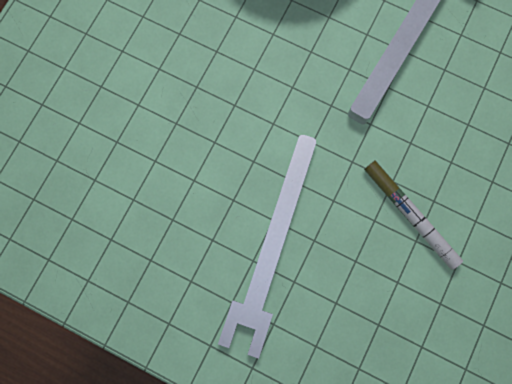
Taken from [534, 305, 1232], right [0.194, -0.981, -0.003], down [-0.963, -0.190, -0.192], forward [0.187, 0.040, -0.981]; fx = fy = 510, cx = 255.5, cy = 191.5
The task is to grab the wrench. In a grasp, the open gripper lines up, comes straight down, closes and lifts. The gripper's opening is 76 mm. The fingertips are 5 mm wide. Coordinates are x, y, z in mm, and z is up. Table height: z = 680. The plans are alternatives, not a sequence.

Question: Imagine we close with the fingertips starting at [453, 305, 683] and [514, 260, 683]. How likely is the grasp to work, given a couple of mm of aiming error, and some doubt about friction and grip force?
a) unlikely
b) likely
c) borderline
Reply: a

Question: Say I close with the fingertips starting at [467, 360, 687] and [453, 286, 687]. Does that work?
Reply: No

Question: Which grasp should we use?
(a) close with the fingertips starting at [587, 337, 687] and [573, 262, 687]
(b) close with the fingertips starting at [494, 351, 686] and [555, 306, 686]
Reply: (a)

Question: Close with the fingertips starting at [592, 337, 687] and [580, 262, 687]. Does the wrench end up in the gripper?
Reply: Yes

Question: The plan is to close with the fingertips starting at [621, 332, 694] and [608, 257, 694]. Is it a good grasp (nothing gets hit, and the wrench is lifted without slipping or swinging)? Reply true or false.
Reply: false

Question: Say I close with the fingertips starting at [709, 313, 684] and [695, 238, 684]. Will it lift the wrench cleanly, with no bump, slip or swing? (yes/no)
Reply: no

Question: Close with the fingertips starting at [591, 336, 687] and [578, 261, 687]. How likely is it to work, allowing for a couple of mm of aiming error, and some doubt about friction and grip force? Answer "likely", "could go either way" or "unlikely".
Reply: likely
